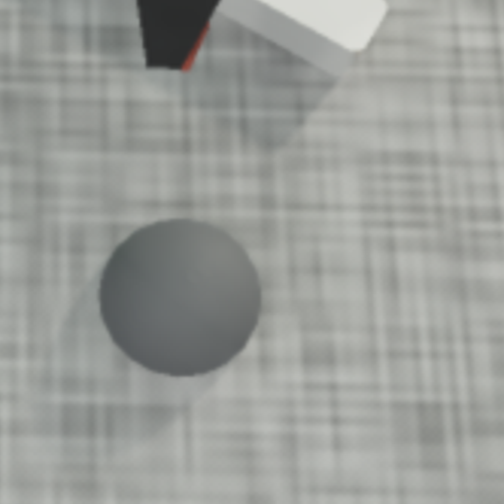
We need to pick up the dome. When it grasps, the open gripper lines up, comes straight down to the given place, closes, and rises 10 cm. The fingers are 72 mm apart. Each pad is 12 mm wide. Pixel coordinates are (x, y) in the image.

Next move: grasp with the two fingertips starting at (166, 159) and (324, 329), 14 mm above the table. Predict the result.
It slips out as the fingers close.
